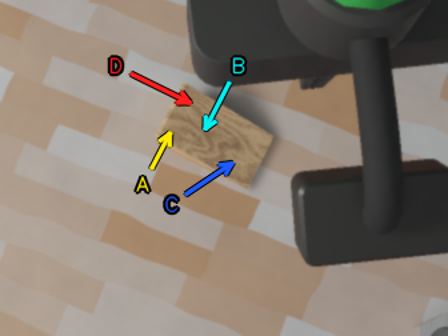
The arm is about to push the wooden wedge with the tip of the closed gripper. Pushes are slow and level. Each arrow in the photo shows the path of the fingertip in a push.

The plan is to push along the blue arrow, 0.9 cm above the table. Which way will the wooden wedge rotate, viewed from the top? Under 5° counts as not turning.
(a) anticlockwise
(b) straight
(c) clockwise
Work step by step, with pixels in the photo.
The push goes from (186, 193) to (231, 163).
In the photo, it goes mostly right.
The center of mass is at (203, 131).
The push's line passes below the center of mass.
Pushing right, below the center of mass, turns it counterclockwise.
Answer: a
